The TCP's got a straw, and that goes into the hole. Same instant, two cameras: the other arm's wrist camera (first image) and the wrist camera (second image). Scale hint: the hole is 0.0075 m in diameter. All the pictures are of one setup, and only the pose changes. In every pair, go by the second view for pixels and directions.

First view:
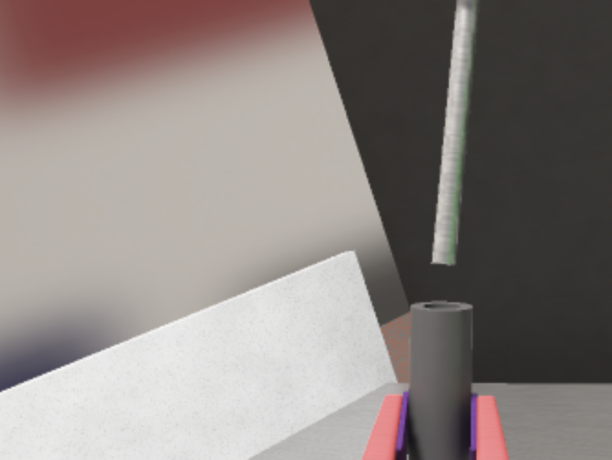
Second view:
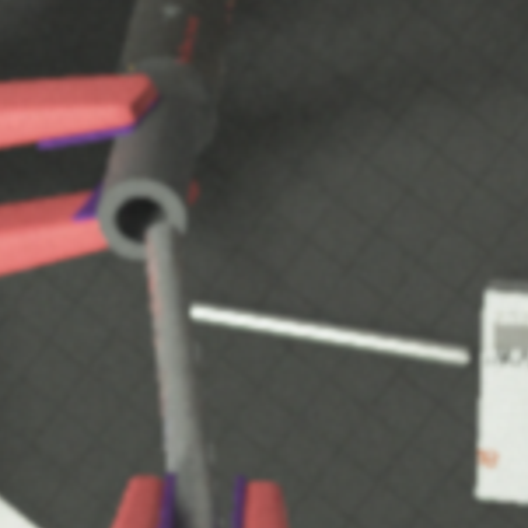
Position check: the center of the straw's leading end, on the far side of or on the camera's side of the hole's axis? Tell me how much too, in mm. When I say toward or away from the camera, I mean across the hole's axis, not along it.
Camera's side, 2 mm

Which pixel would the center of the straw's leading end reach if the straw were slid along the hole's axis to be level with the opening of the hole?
x=168, y=211

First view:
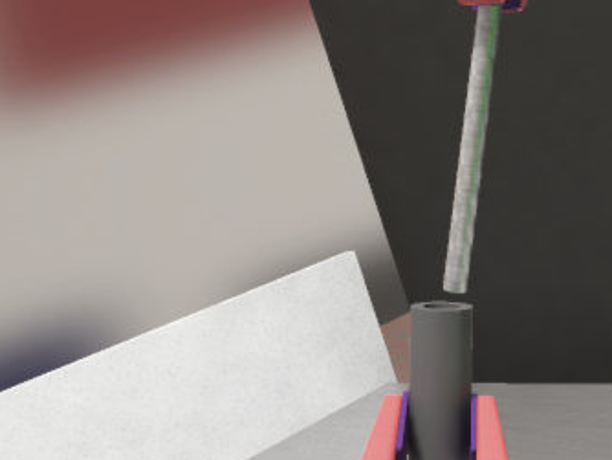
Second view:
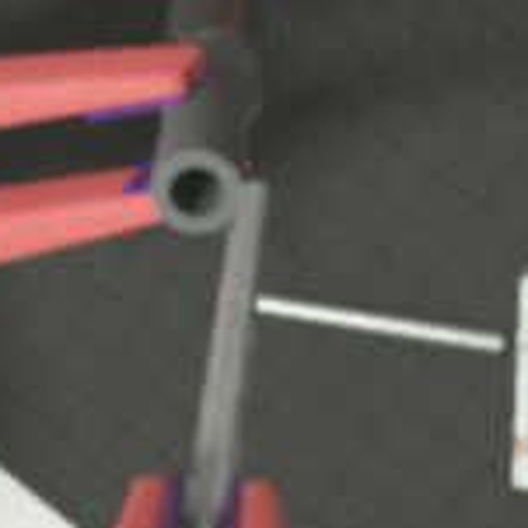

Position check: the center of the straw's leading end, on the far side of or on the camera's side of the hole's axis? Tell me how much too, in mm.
Camera's side, 1 mm

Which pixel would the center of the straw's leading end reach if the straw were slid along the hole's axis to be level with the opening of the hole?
x=255, y=189

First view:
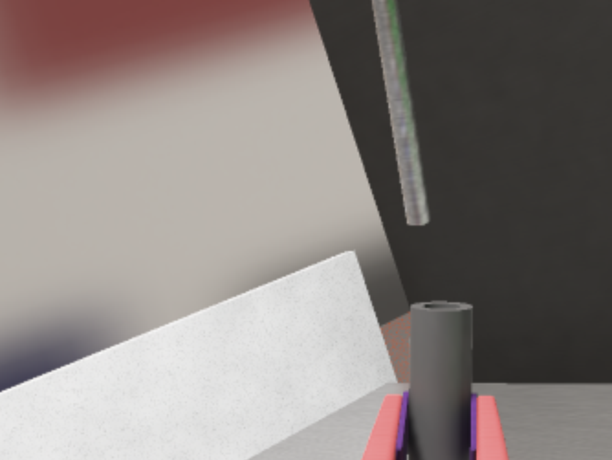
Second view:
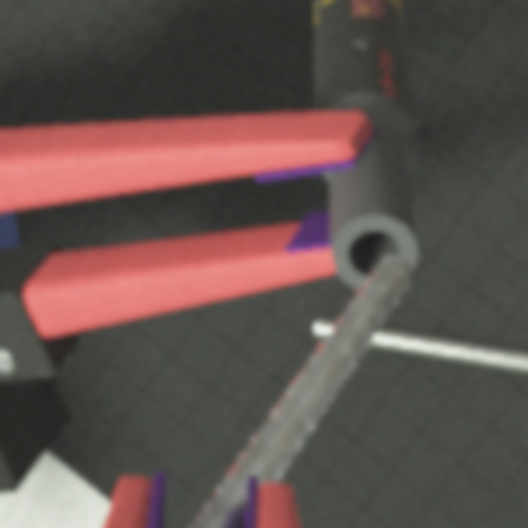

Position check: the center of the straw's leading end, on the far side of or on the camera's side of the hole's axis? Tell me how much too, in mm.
Camera's side, 6 mm

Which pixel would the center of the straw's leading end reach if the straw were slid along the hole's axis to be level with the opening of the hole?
x=390, y=215

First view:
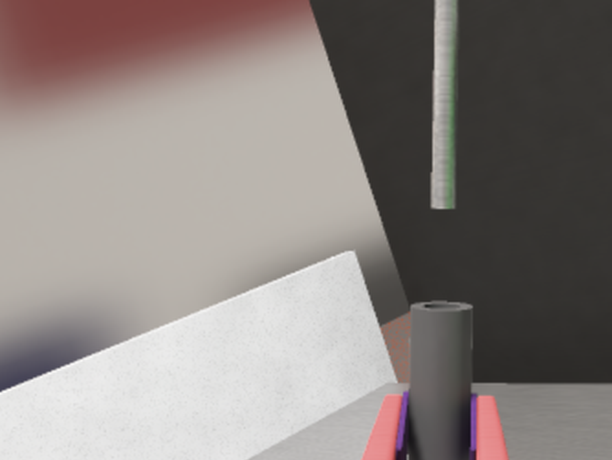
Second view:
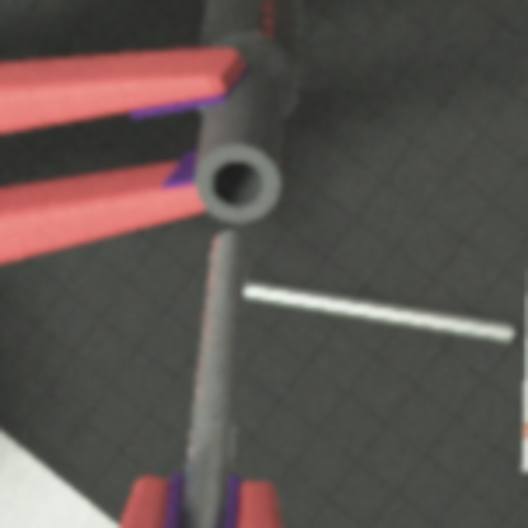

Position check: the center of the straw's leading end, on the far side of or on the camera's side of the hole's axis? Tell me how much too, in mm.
0 mm

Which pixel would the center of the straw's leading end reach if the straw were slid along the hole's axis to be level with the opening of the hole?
x=237, y=184

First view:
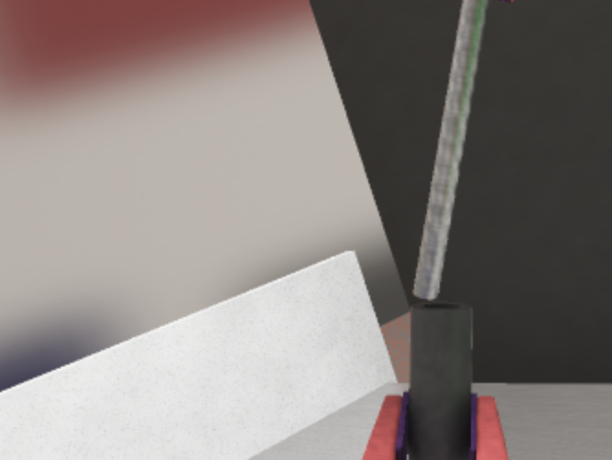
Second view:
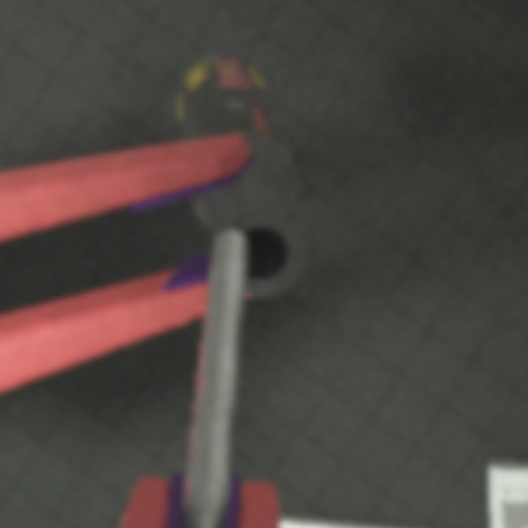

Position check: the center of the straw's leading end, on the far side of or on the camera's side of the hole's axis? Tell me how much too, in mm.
Camera's side, 3 mm

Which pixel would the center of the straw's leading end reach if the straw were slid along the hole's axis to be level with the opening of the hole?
x=229, y=241

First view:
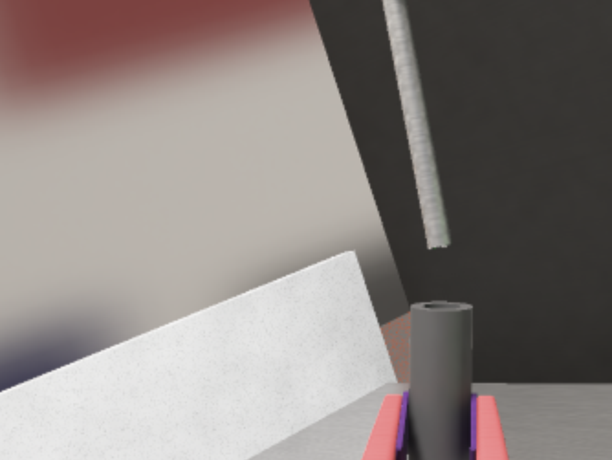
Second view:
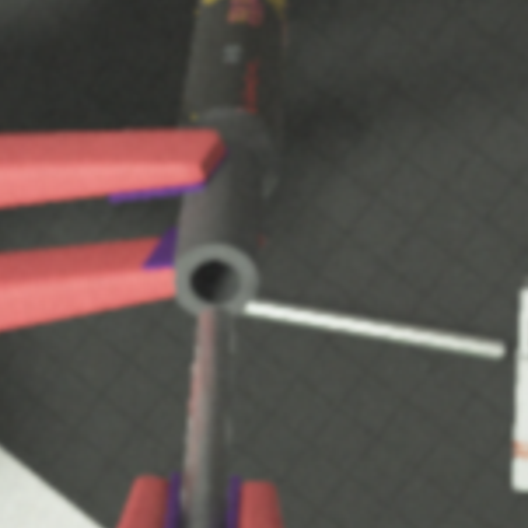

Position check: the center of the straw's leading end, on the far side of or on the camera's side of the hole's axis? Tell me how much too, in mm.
Camera's side, 1 mm

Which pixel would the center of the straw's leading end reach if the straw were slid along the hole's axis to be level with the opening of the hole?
x=221, y=276
